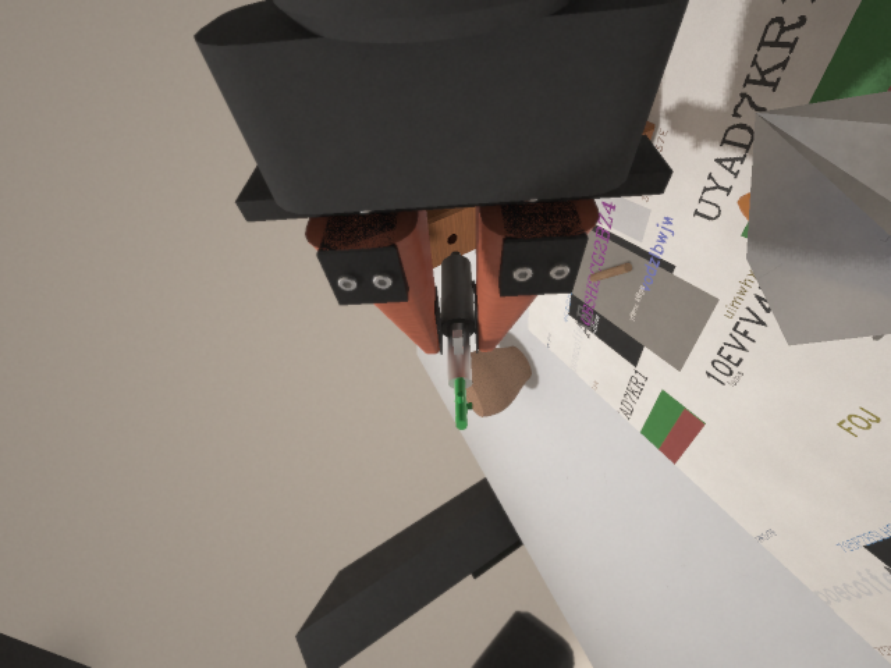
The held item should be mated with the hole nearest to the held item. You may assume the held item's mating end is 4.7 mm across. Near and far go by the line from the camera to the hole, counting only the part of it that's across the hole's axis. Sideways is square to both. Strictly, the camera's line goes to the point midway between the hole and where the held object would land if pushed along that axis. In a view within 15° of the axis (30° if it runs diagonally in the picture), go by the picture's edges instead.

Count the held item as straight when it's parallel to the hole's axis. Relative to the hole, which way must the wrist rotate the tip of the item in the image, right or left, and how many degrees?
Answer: Left, 25 degrees
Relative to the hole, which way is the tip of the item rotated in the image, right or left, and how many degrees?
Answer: Right, 25 degrees
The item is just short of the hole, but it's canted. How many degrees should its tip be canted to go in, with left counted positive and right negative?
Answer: +25°
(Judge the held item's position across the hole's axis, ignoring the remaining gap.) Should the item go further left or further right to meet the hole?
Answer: right
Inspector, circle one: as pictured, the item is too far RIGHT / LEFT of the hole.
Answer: Left
